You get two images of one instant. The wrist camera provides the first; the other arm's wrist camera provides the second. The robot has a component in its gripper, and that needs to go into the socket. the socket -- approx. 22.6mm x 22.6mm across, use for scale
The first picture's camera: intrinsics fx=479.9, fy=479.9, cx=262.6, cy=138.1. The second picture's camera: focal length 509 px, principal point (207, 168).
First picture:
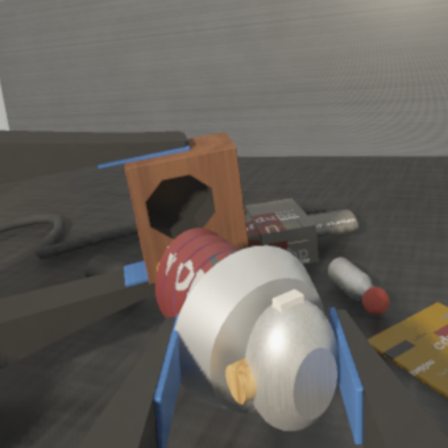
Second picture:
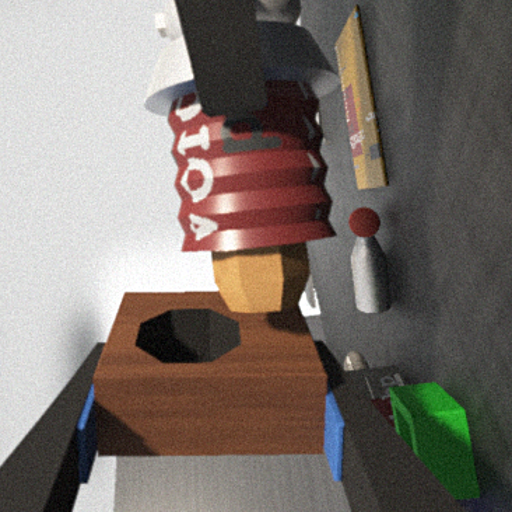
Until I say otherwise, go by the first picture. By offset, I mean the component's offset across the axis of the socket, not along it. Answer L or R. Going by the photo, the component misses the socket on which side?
L
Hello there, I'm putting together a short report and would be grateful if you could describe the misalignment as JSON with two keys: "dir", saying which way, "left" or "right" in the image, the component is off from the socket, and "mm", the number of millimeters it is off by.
{"dir": "left", "mm": 5.3}
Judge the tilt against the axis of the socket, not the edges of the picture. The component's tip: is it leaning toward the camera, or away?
away
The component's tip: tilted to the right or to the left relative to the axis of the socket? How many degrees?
18 degrees left
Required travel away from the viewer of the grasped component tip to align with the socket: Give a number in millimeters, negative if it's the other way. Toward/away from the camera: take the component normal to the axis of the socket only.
-15.9
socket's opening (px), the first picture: (181, 207)
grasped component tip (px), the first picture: (179, 264)
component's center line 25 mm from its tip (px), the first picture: (214, 295)
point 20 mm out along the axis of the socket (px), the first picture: (189, 235)
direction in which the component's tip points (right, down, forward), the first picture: [-0.55, -0.14, 0.83]
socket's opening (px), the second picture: (188, 333)
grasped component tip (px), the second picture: (265, 305)
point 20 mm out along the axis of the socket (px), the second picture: (187, 247)
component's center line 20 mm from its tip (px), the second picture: (253, 209)
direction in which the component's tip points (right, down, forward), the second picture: [0.11, 0.99, -0.10]
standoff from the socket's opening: 8.6 mm
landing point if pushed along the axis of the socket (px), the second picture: (264, 342)
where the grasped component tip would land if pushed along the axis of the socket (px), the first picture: (176, 251)
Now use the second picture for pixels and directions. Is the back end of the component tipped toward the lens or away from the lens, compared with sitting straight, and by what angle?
Away from the lens, 17°
